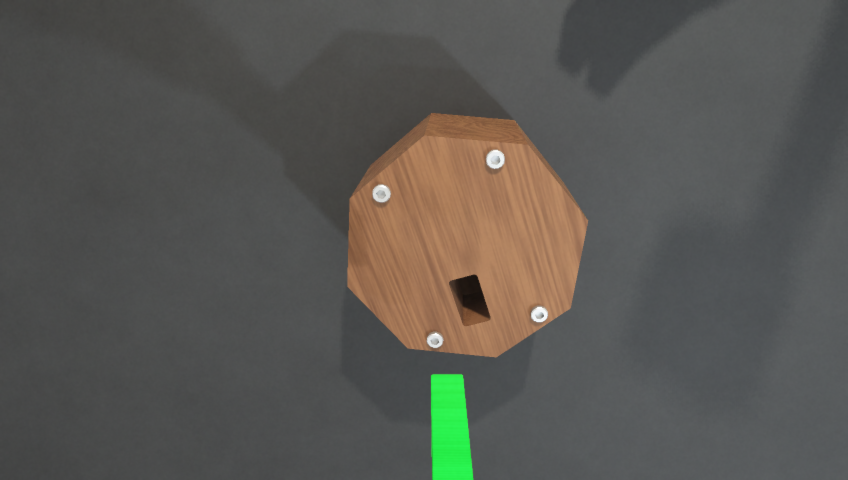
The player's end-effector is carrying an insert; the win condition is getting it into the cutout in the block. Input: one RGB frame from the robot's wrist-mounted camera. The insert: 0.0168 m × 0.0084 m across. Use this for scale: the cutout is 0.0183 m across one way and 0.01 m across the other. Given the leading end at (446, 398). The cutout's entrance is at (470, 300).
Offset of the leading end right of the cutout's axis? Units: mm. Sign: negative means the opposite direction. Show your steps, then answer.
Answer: Leading end at (446, 398), cutout at (470, 300)
Gap along the axis ≈ 43.5 mm
Pushed straight in, it lands at (449, 317)
Its miss has a component of 20.4 px left
Scale that way ≈ 2.94 px/mm
Offset = 20.4 / 2.94 = 6.9 mm
So: -6.9
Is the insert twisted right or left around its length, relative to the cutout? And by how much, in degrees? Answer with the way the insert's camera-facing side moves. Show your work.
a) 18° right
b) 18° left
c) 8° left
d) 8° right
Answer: Across its leading end, its midline runs from (433, 398) to (460, 398)
Matched to the cutout, that would run from (433, 401) to (459, 394)
So it's rolled about 18° right
So: a
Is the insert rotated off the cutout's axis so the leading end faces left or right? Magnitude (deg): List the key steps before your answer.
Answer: Leading end at (446, 398)
20 mm back along its center line: (449, 454)
If it were straight, that would be at (444, 452)
The difference has a component of 4.9 px right
At about 4.24 px/mm, that's 4.9 / 4.24 = 1.2 mm
Its tail end leans asin(1.2 / 20) = 3° that way, so its leading end points left
So: 3° left
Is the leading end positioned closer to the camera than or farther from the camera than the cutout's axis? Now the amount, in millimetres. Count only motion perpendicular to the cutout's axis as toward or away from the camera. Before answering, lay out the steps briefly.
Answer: Leading end at (446, 398), cutout at (470, 300)
Gap along the axis ≈ 43.5 mm
Pushed straight in, it lands at (449, 317)
Its miss has a component of 16.8 px farther from the camera
Scale that way ≈ 2.59 px/mm
Offset = 16.8 / 2.59 = 6.5 mm
So: 6.5 mm farther
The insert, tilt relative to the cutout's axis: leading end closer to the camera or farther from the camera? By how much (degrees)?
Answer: 2° closer
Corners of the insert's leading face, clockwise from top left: (432, 374), (460, 374), (459, 421), (433, 421)
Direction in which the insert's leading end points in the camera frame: [0.00, -0.40, 0.92]
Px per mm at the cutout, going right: 3.0
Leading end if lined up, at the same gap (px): (472, 378)
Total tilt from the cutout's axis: 4°
